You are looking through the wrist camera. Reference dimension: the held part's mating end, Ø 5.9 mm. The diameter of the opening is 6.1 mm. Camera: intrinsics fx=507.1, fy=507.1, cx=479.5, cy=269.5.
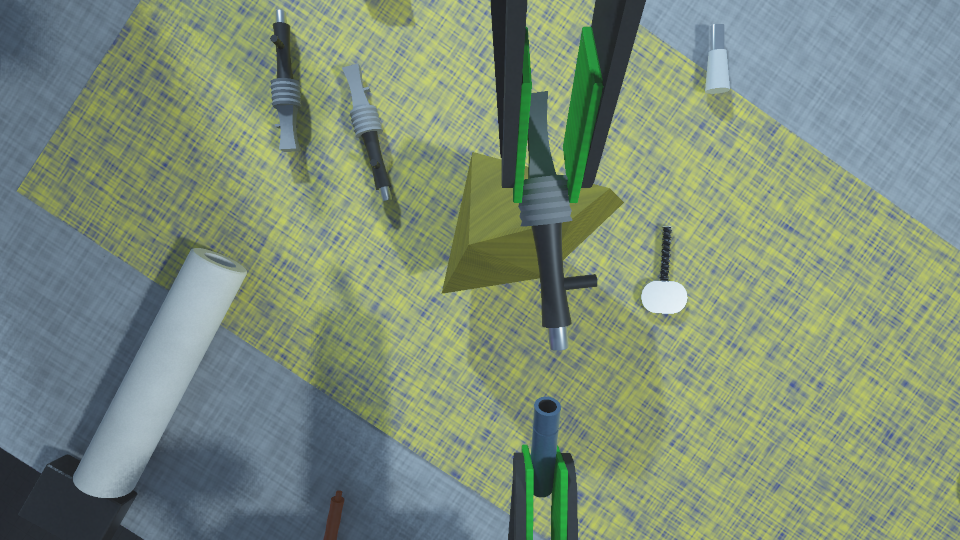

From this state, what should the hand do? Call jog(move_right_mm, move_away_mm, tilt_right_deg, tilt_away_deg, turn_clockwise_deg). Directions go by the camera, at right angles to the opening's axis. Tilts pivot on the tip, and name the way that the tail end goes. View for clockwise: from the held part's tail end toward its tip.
jog(-2.0, -0.4, 11, -22, 0)

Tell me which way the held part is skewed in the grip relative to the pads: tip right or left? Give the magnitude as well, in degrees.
right, 7°
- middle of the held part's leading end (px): (559, 348)
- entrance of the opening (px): (547, 406)
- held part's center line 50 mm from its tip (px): (542, 184)
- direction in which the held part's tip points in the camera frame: [0.12, 0.99, 0.11]
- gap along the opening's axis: 24 mm
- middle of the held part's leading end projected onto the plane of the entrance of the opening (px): (553, 406)
